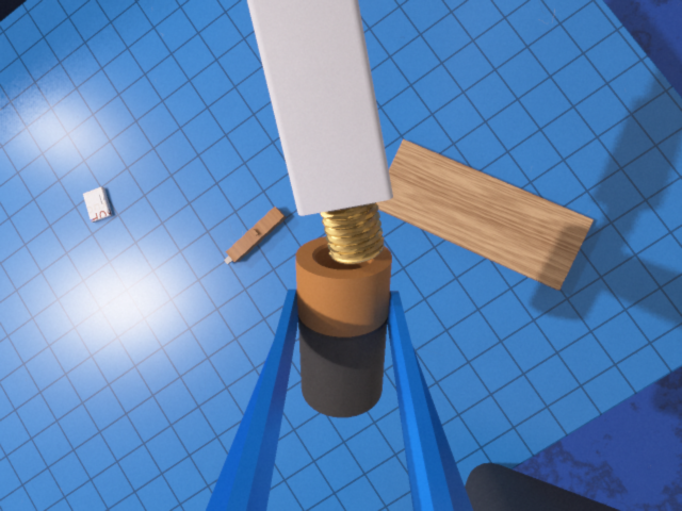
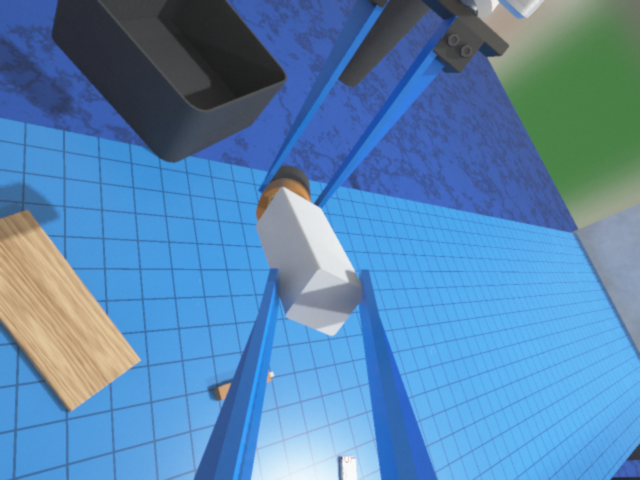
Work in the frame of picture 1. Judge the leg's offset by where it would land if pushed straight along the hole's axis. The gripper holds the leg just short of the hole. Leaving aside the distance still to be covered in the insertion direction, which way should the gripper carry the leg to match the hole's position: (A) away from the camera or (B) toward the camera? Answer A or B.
A
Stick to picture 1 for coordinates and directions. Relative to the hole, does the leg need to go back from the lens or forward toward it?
Back from the lens, 5.3 mm.
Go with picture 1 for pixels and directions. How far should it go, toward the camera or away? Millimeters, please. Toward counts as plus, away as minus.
-5.3 mm
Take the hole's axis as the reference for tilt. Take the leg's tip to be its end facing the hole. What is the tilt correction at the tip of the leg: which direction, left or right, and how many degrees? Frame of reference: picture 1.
Left, 12°
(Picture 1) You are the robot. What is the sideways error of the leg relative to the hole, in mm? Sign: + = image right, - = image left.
+4.0 mm
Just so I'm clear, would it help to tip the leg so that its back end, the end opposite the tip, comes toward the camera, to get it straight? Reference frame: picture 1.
No
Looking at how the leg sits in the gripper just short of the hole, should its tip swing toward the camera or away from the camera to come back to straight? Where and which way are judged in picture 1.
Its tip should swing 4° toward the camera.
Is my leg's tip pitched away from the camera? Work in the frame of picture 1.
Yes.
